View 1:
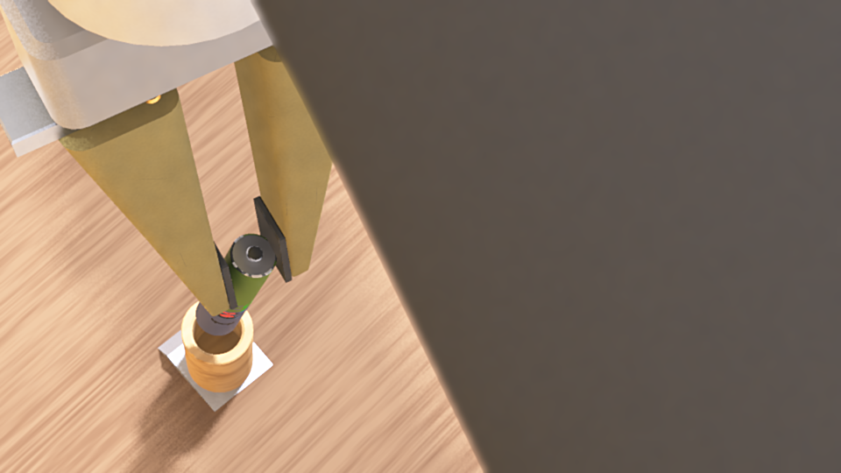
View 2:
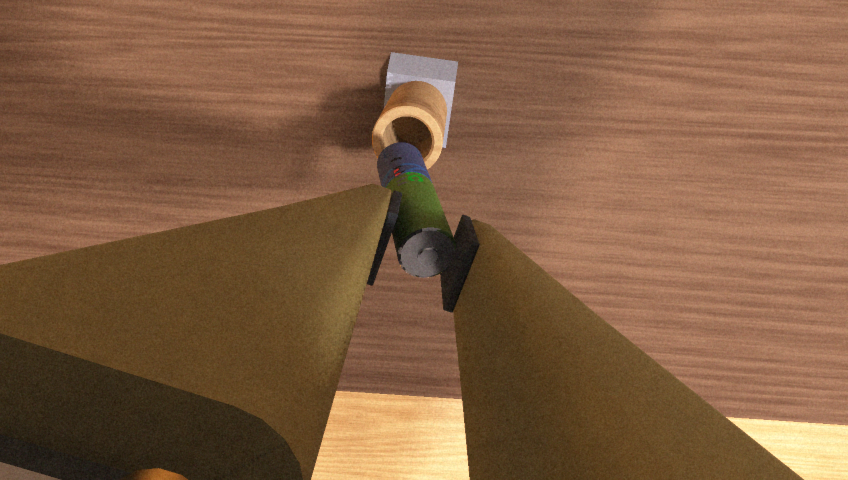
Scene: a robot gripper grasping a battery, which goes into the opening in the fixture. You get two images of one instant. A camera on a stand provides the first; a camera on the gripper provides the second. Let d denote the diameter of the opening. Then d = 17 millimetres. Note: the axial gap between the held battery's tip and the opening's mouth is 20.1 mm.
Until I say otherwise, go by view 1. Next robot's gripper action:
Tilt the battery's tail end 15° left and 4° toward the camera, pivoting on its leading end. Then push it straight in.
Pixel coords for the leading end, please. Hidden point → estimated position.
[216, 315]
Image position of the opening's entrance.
[217, 329]
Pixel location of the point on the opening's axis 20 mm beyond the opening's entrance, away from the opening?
[215, 313]
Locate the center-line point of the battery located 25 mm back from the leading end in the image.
[234, 286]
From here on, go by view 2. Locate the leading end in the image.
[399, 163]
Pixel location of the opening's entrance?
[406, 141]
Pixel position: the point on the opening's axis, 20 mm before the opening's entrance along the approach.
[400, 160]
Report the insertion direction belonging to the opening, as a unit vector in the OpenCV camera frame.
[0.07, -0.45, 0.89]
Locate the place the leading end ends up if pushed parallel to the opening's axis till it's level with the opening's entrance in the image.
[406, 143]
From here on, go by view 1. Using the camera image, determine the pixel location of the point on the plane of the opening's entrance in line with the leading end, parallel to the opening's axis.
[218, 331]
